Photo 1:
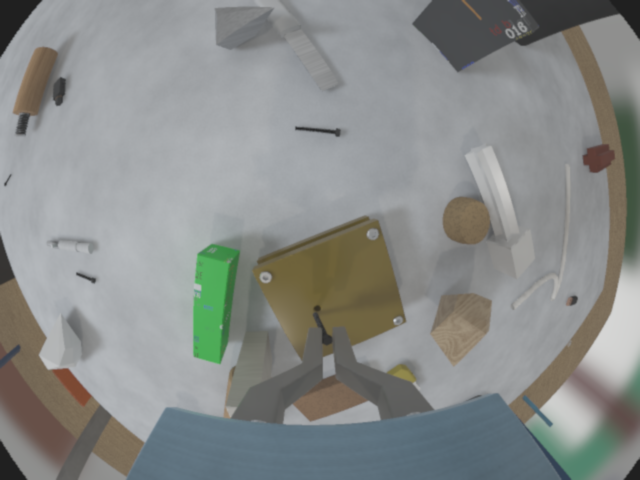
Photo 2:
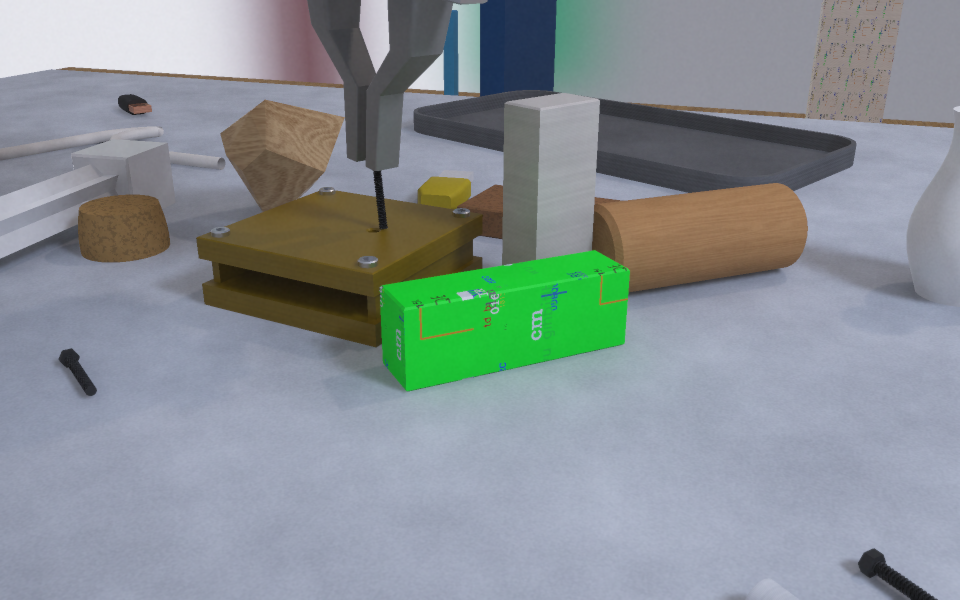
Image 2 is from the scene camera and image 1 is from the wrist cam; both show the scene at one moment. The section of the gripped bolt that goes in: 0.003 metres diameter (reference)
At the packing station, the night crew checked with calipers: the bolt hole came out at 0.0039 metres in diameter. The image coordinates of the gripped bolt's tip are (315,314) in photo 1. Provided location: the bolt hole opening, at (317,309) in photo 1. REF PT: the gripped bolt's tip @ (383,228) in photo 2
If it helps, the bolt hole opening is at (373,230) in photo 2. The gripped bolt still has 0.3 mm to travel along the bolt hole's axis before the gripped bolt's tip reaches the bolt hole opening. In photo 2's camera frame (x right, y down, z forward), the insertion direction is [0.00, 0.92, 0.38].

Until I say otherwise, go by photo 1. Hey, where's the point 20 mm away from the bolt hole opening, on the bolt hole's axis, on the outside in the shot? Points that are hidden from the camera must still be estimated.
(322,329)
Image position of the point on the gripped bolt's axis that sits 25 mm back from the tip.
(327,340)
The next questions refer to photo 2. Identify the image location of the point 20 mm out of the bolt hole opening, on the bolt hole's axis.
(370,171)
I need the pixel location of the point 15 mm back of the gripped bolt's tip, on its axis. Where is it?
(378,183)
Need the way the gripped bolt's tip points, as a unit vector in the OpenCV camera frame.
[0.08, 0.95, 0.29]
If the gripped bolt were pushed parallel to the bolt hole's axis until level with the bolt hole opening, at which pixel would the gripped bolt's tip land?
(383,229)
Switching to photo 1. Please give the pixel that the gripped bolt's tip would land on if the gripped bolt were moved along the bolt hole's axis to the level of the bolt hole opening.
(315,314)
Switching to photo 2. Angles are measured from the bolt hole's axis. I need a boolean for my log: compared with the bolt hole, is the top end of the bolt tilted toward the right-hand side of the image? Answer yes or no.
no
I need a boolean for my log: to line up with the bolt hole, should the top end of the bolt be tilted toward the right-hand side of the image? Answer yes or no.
yes
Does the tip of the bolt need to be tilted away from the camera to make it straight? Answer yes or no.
yes
